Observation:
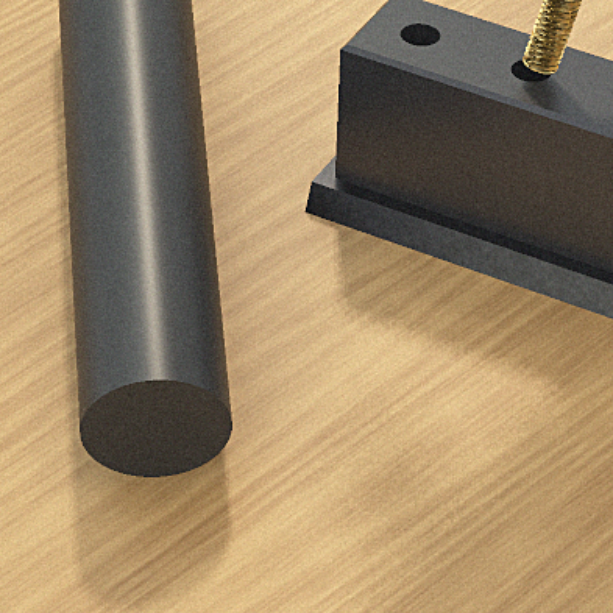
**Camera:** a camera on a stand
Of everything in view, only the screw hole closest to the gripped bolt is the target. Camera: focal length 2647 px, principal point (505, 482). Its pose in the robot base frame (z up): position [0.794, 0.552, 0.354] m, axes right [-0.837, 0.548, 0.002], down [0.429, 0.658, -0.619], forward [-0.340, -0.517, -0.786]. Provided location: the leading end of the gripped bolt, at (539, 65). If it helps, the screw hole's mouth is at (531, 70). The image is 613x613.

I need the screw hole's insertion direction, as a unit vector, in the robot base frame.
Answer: [0.15, 0.09, -0.98]
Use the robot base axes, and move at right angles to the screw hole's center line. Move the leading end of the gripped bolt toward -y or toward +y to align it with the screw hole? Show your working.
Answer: Move to the right ≈ -1.2 mm, along [-0.79, 0.61, -0.06]
Move away from the viewer ≈ 2.1 mm, along [-0.59, -0.79, -0.16]
y: -1.2 × 0.61 + 2.1 × -0.79 = -2.4 mm
=> -y
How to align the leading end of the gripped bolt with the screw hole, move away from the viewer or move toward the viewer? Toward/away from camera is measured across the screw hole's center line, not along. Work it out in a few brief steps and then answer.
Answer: Tip at (539, 65), screw hole at (531, 70)
Gap along the axis ≈ 2.4 mm
Pushed straight in, it lands at (538, 78)
Its miss has a component of 7.2 px toward the viewer
Scale that way ≈ 3.48 px/mm
Offset = 7.2 / 3.48 = 2.1 mm
=> away
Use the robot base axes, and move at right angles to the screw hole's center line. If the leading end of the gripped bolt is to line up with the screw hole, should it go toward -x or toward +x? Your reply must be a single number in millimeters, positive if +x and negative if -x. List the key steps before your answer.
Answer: Move to the right ≈ -1.2 mm, along [-0.79, 0.61, -0.06]
Move away from the viewer ≈ 2.1 mm, along [-0.59, -0.79, -0.16]
x: -1.2 × -0.79 + 2.1 × -0.59 = -0.3 mm
=> -0.3
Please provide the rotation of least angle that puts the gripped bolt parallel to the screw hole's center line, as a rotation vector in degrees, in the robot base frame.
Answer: [1, 15, 2]
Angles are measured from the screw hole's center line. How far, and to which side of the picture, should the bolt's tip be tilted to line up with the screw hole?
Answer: 13° to the right
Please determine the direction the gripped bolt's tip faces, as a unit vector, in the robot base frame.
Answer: [0.41, 0.08, -0.91]
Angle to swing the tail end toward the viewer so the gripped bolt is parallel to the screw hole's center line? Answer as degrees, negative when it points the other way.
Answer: 9
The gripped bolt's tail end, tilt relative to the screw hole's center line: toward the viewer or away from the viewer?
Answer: away
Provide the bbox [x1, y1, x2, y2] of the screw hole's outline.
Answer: [510, 59, 551, 82]
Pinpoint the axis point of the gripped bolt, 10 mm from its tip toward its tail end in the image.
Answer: (559, 10)
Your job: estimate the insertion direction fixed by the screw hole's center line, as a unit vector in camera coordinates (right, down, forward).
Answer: [-0.08, 0.73, 0.67]
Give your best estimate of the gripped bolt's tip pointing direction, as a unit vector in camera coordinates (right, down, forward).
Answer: [-0.30, 0.79, 0.54]
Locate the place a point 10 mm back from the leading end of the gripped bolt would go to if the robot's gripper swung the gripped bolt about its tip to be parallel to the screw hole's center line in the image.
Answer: (544, 12)
